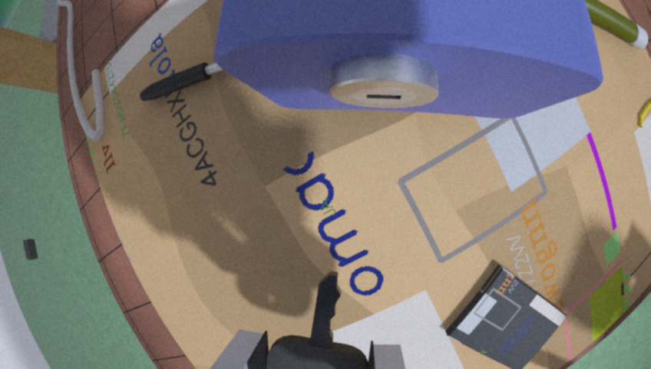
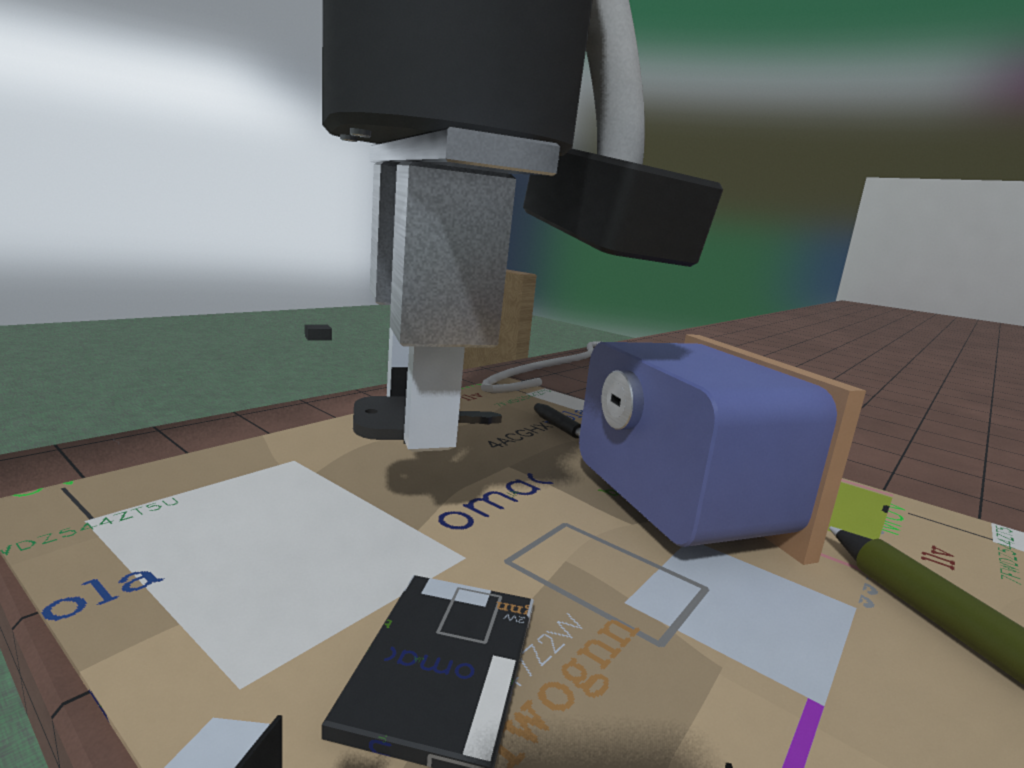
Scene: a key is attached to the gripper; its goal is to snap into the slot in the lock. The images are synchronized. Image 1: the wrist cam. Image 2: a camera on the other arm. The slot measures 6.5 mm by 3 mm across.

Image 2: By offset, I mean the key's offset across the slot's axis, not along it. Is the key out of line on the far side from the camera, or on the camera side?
On the far side from the camera, 11.8 mm.
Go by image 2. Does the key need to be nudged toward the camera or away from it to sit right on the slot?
Toward it
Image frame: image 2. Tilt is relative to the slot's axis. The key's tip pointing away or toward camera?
toward
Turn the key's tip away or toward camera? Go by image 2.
away
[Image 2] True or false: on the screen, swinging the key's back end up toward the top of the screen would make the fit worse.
True
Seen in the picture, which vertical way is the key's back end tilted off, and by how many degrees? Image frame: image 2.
Up, 3°
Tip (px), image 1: [334, 273]
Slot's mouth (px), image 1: [383, 96]
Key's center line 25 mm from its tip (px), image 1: [319, 355]
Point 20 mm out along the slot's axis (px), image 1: [380, 203]
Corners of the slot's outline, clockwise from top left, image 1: [366, 94], [402, 95], [400, 99], [366, 98]
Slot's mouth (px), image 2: [615, 400]
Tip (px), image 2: [501, 418]
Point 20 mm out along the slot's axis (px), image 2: [563, 401]
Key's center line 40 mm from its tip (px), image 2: [380, 416]
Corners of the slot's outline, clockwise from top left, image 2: [611, 393], [621, 398], [620, 407], [610, 401]
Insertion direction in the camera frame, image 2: [0.94, -0.01, 0.35]
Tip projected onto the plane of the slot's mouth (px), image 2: [599, 415]
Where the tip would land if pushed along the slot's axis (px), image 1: [339, 106]
